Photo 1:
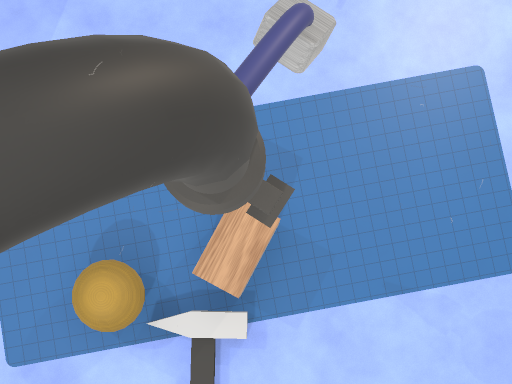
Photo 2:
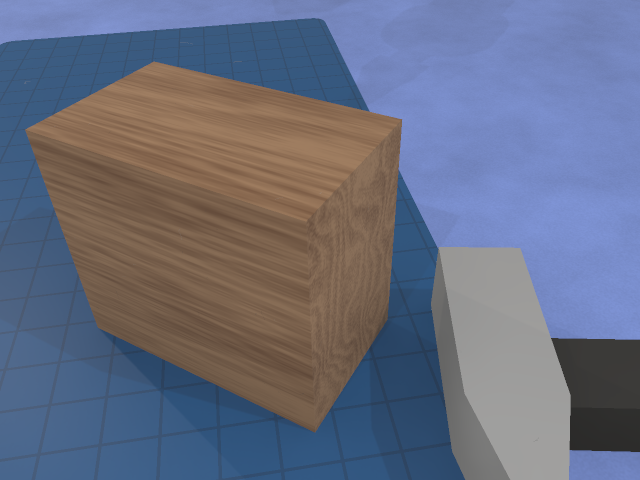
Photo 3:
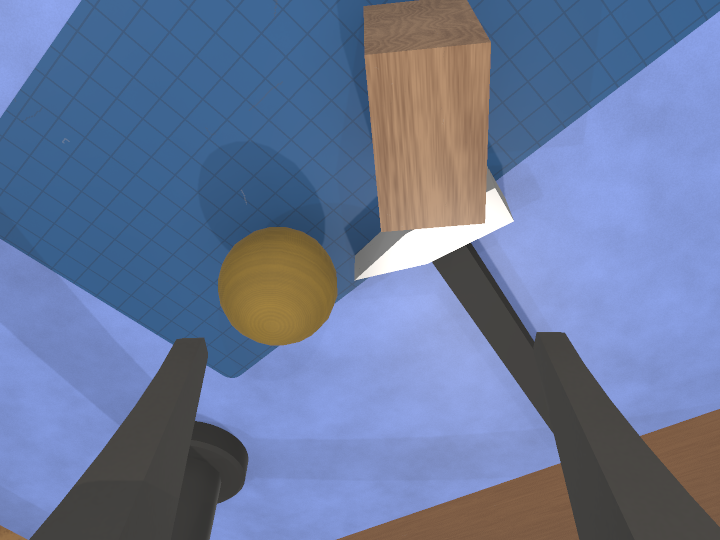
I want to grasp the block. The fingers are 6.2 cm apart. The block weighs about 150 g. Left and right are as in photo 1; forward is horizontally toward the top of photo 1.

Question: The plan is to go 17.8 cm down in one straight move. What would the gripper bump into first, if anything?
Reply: The block
